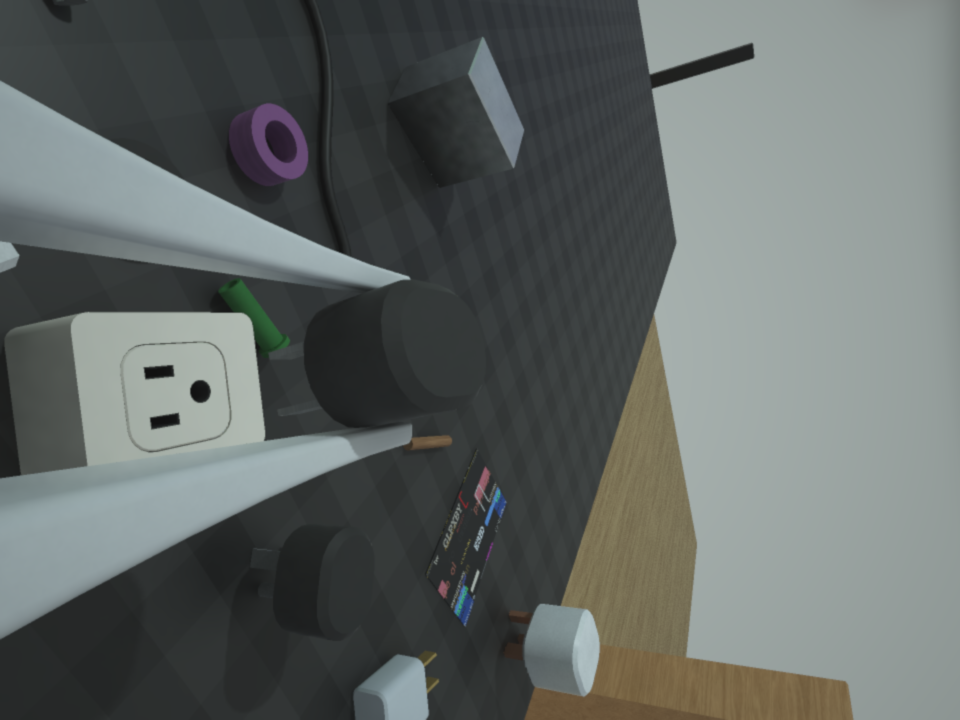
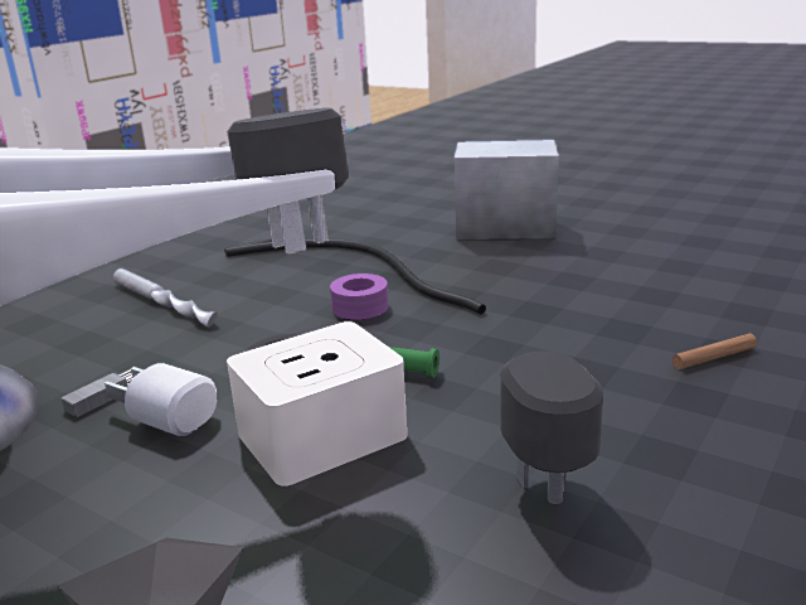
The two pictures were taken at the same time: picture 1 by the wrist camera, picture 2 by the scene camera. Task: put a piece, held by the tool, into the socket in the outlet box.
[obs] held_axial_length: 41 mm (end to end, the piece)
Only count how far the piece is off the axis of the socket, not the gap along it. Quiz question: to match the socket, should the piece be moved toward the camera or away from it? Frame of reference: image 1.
Toward it

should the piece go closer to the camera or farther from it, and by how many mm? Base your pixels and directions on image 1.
closer to the camera, 1 mm

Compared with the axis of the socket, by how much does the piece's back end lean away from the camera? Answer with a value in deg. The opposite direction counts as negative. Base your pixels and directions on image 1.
0

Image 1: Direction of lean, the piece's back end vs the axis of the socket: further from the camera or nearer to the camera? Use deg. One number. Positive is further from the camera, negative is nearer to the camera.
0

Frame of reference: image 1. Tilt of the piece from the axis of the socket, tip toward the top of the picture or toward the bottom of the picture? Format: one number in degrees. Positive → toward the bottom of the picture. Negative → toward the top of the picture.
+8

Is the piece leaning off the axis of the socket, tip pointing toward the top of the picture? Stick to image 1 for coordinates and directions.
no

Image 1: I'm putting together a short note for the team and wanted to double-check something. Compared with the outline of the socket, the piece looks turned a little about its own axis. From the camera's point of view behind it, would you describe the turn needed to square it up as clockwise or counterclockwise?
Counterclockwise

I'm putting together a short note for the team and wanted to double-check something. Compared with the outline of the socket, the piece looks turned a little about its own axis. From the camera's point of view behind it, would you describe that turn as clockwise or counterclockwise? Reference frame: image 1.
Clockwise
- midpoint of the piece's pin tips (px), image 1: (300, 383)
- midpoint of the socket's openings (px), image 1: (180, 394)
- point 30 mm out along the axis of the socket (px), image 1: (260, 387)
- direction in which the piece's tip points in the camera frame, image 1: [-0.86, 0.21, 0.47]
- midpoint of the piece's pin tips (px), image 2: (304, 245)
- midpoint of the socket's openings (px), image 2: (314, 361)
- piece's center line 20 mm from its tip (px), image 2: (294, 183)
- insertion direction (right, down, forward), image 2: [0.05, 0.91, 0.40]
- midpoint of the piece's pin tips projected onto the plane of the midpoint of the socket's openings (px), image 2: (316, 361)
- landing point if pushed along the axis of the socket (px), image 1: (184, 393)
